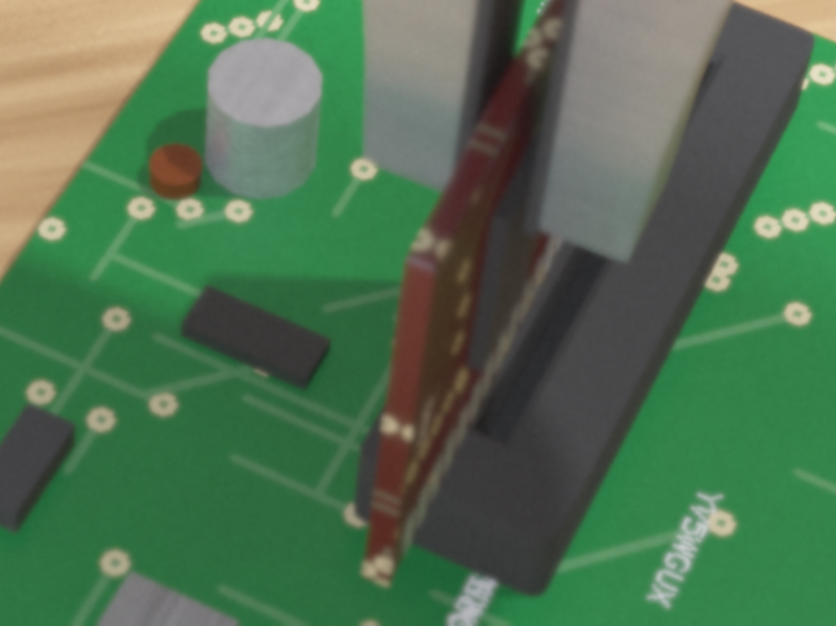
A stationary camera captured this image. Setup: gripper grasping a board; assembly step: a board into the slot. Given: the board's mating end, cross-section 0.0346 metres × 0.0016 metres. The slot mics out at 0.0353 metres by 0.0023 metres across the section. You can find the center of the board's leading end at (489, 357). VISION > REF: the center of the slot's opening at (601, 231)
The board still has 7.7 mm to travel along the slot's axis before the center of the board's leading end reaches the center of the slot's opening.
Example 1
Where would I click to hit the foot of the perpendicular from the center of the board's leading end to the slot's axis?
(615, 158)

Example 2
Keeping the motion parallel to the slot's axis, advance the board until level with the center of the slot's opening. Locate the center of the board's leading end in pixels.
(477, 428)

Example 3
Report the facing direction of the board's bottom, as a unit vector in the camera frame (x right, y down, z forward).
[-0.07, 0.65, 0.76]

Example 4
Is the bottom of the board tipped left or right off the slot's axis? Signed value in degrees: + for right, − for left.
-0.4

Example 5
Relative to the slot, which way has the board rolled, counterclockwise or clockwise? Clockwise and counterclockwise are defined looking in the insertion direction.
counterclockwise

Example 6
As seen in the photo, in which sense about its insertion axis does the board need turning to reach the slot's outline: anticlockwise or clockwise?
clockwise

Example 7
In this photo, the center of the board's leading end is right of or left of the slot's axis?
left

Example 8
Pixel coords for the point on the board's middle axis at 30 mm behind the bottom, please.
(546, 36)

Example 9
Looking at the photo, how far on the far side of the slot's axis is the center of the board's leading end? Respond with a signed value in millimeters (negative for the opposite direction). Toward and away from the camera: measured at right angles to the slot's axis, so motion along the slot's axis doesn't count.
-17.0

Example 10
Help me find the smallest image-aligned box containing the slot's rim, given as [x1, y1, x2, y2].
[473, 45, 716, 438]
